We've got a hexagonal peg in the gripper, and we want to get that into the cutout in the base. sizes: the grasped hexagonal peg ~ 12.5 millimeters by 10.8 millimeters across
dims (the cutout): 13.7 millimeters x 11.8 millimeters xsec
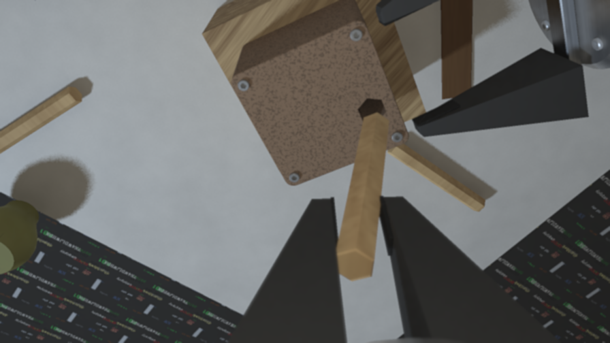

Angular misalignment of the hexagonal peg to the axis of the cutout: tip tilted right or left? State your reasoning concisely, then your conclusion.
Tip at (375, 125)
50 mm back along its center line: (365, 188)
If it were straight, that would be at (394, 188)
The difference has a component of 27.9 px left
At about 2.94 px/mm, that's 27.9 / 2.94 = 9.5 mm
Its back end leans asin(9.5 / 50) = 11° that way, so its tip points right
=> Right
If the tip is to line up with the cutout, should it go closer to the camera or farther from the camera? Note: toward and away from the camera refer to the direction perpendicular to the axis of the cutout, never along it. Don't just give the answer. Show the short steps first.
Tip at (375, 125), cutout at (372, 110)
Gap along the axis ≈ 20.3 mm
Pushed straight in, it lands at (369, 106)
Its miss has a component of 5.0 px closer to the camera
Scale that way ≈ 1.95 px/mm
Offset = 5.0 / 1.95 = 2.6 mm
=> Farther
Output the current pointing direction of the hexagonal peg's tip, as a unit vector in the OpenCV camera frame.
[0.19, -0.52, 0.83]
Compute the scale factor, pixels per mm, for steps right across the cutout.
2.2
